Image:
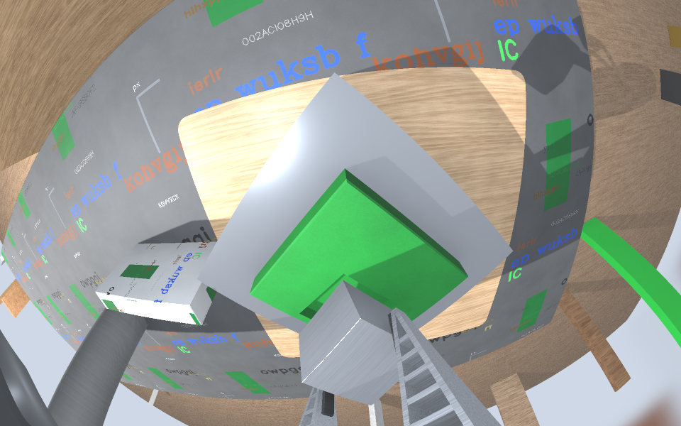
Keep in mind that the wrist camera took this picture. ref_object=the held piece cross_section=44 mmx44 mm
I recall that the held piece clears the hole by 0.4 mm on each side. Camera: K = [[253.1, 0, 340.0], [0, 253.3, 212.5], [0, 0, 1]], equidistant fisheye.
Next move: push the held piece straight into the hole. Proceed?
No. Swing the held piece's rear end 10° left and 18° to the far side, pivoting on its leading end. Then push it straight in.
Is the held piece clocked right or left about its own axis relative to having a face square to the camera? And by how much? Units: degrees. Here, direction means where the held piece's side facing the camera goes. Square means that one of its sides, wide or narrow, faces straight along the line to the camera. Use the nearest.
left, 35°
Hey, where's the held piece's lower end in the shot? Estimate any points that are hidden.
(349,324)
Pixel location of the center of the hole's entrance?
(348,310)
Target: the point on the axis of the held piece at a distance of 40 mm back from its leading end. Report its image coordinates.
(366,368)
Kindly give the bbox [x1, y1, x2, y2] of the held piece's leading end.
[298, 279, 397, 360]
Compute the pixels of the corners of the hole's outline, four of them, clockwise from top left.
(299,313), (343,273), (397,304), (351,337)
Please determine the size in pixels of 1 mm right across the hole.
1.6
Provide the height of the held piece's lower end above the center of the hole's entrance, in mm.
11.9 mm
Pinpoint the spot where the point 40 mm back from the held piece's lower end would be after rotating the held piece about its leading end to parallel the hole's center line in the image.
(353,384)
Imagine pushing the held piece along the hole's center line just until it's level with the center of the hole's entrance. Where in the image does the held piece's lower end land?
(348,310)
